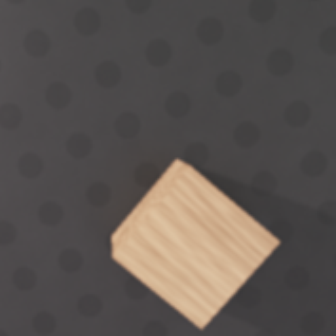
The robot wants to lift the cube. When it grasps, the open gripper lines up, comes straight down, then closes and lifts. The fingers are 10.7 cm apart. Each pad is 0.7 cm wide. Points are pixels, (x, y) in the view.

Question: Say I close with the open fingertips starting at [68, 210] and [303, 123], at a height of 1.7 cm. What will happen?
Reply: It slips out as the fingers close.
